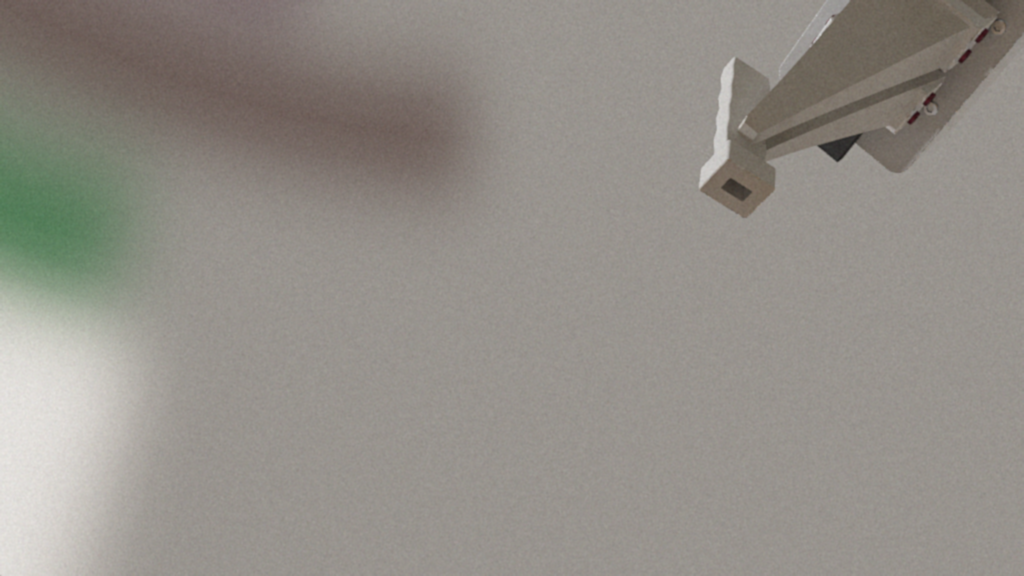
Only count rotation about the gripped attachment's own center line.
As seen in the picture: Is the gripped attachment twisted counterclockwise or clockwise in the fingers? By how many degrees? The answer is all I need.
7 degrees clockwise
